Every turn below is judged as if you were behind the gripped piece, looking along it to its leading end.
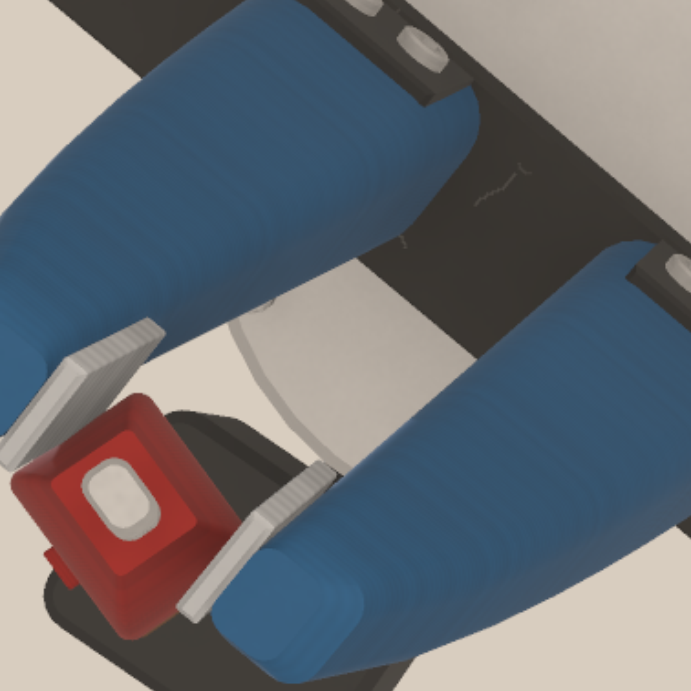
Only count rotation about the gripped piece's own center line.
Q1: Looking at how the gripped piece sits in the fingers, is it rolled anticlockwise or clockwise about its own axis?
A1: anticlockwise
